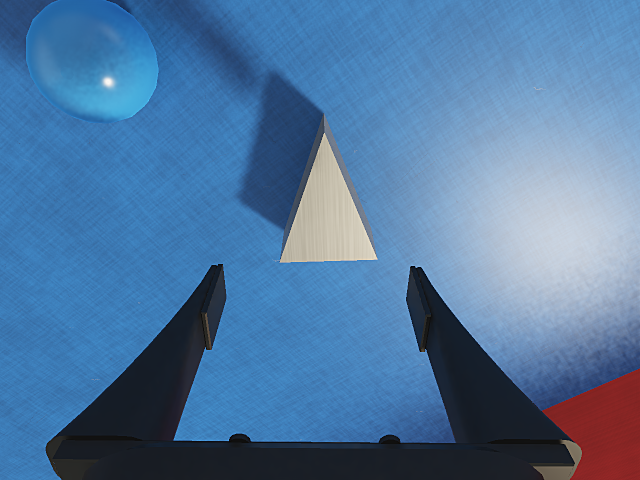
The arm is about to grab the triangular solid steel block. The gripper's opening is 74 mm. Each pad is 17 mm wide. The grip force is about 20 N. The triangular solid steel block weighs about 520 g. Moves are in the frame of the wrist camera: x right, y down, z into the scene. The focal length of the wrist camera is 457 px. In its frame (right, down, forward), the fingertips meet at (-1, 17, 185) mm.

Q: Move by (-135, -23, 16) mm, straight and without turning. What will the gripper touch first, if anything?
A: Nothing
